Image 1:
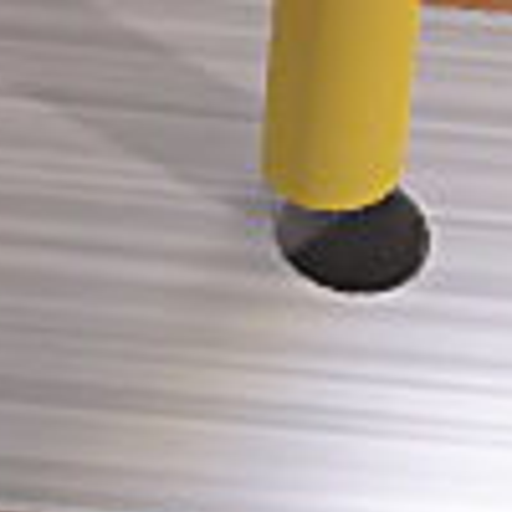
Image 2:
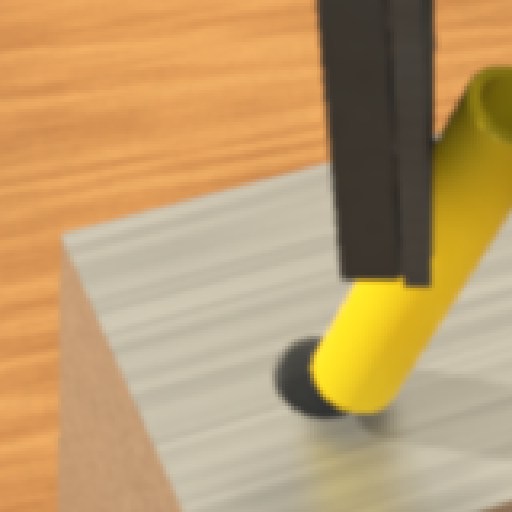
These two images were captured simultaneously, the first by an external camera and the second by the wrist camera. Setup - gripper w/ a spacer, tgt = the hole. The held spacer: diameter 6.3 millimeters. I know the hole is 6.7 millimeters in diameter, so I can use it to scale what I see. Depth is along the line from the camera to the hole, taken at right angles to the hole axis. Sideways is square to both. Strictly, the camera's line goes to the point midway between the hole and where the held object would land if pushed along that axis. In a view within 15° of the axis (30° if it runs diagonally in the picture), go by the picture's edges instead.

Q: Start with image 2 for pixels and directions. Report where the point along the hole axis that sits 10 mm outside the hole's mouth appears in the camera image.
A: [337, 296]
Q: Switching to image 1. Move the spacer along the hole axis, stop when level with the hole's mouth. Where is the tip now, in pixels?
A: [318, 195]
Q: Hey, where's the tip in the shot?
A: [332, 160]
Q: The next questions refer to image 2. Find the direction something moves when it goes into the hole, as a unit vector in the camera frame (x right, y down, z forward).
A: [-0.16, 0.54, 0.83]
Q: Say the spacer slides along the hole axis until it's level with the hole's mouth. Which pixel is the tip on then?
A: [351, 393]
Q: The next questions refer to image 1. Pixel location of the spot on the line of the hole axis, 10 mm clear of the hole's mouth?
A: [407, 89]
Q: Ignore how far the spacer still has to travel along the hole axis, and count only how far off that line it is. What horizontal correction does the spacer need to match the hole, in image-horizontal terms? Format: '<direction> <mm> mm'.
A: right 2 mm
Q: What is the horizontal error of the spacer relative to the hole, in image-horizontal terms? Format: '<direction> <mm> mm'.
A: left 2 mm
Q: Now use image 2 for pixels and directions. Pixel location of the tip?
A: [355, 374]
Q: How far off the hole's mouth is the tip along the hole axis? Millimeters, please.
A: 3 mm
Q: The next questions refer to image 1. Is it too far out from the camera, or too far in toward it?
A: Too far out from the camera, 1 mm.
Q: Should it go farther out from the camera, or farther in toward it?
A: Farther in toward the camera, 1 mm.
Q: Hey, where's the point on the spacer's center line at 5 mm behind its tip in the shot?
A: [339, 80]
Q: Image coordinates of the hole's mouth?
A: [350, 232]
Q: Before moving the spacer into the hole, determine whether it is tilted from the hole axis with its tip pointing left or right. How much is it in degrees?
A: 11.4 degrees right
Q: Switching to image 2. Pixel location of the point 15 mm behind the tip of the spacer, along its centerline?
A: [426, 255]
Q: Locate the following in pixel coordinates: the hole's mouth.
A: [323, 377]
